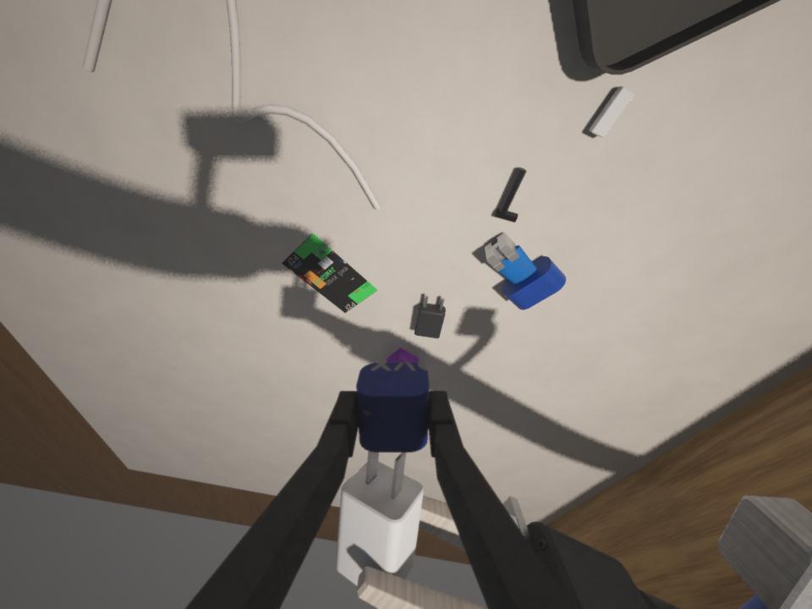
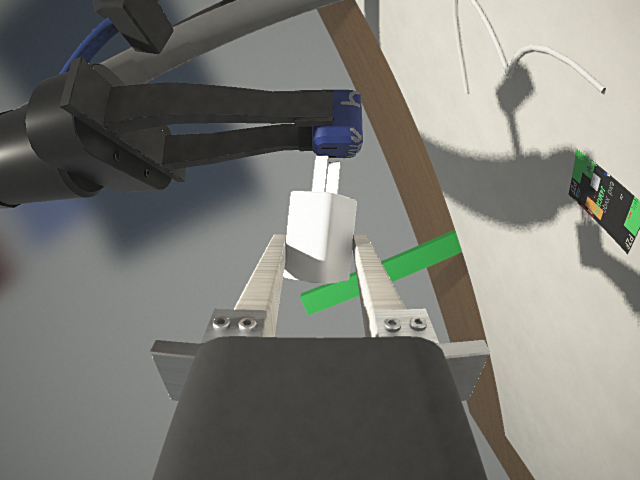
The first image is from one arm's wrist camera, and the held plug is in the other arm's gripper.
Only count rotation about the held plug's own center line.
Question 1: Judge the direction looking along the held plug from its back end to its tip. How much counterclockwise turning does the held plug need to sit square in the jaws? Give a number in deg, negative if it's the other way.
-31
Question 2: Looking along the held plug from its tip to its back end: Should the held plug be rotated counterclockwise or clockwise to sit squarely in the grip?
counterclockwise
